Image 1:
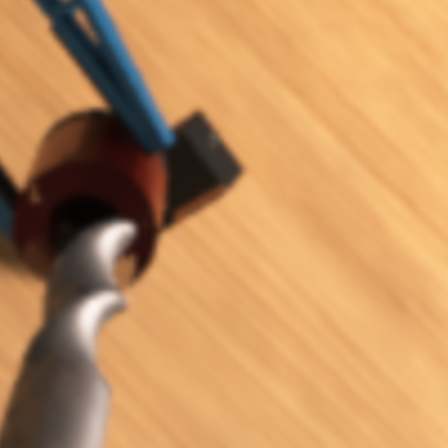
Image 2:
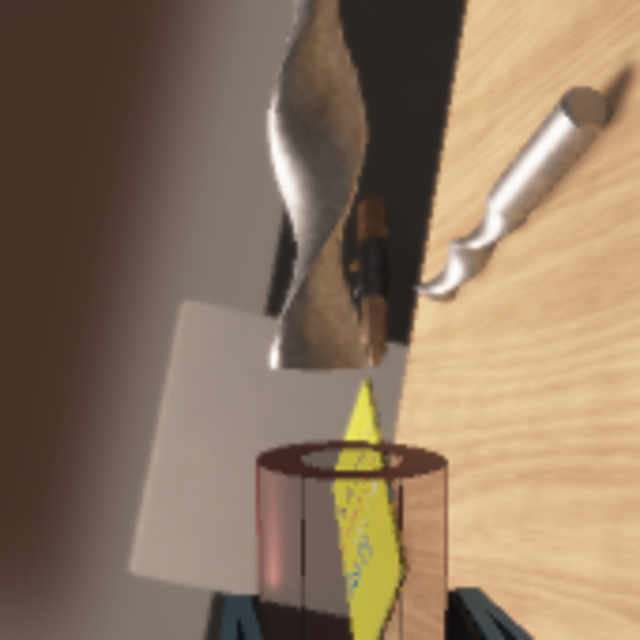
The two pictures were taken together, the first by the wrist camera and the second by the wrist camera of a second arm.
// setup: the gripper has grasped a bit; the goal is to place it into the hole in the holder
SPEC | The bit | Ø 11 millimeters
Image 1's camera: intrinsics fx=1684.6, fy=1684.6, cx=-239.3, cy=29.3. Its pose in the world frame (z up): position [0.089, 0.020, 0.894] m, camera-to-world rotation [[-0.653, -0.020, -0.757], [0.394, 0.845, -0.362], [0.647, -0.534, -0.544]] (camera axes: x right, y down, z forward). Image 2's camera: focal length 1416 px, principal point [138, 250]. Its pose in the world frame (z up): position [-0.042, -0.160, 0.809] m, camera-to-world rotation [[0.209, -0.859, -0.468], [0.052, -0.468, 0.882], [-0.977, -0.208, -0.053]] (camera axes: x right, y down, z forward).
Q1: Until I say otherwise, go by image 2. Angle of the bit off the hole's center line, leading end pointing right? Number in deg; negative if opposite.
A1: -0.4
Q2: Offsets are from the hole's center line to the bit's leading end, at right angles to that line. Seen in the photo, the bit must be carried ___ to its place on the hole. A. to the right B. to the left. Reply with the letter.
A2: A
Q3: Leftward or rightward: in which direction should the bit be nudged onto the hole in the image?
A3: Rightward
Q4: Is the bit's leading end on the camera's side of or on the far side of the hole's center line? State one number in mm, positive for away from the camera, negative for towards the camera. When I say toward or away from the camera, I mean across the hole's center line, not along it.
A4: 0.0
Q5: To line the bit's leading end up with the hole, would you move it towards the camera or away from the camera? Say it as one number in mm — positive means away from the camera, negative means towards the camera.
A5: 0.0
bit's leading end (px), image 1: [100, 244]
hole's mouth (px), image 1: [84, 230]
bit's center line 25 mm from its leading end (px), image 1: [84, 307]
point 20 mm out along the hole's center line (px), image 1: [72, 276]
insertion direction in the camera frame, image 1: [0.26, -0.21, 0.94]
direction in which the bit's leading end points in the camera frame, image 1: [0.27, -0.21, 0.94]
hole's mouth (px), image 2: [350, 459]
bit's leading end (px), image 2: [319, 366]
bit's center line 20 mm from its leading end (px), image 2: [318, 192]
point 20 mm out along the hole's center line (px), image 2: [348, 285]
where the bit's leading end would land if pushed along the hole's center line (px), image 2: [320, 459]
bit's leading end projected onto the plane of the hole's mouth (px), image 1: [105, 220]
